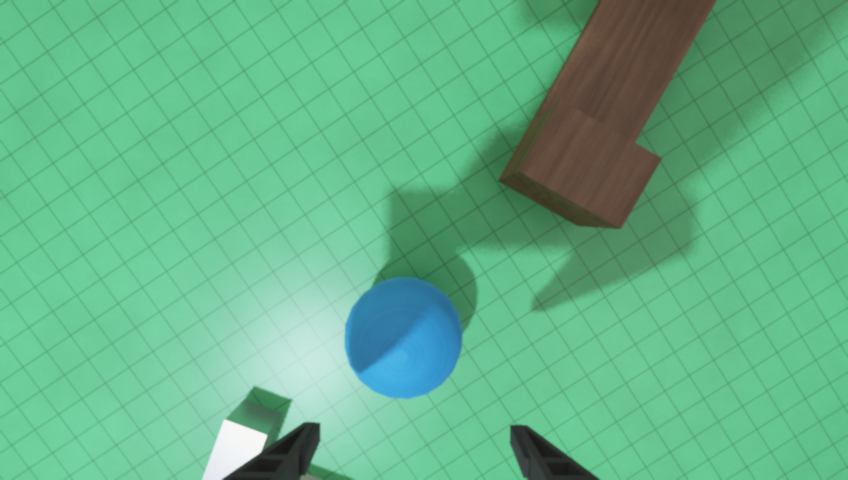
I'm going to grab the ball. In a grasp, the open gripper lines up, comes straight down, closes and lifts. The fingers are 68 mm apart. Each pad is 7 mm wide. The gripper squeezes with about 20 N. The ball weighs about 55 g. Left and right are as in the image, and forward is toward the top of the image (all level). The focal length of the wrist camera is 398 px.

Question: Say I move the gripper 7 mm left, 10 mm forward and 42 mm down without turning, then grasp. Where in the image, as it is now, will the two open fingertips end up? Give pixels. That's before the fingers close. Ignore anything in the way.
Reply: [326, 362] and [473, 364]

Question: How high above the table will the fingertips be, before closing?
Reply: 35 mm

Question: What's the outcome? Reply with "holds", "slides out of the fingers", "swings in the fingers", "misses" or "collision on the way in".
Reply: holds
